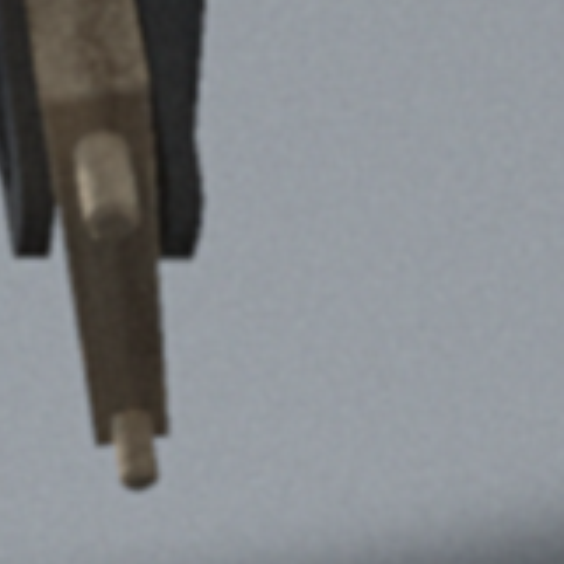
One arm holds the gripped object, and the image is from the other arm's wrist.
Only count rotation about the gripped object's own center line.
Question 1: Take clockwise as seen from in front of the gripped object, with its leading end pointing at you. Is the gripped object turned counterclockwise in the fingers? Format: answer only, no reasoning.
yes
